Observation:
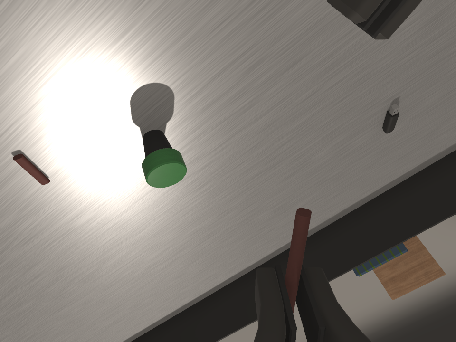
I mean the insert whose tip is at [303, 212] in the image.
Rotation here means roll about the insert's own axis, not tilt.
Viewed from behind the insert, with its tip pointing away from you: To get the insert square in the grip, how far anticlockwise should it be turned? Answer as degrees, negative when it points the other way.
-20

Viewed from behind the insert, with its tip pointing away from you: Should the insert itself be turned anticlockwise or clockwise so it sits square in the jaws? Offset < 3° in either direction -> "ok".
Clockwise

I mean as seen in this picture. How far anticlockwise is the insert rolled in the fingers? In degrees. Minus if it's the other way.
-20
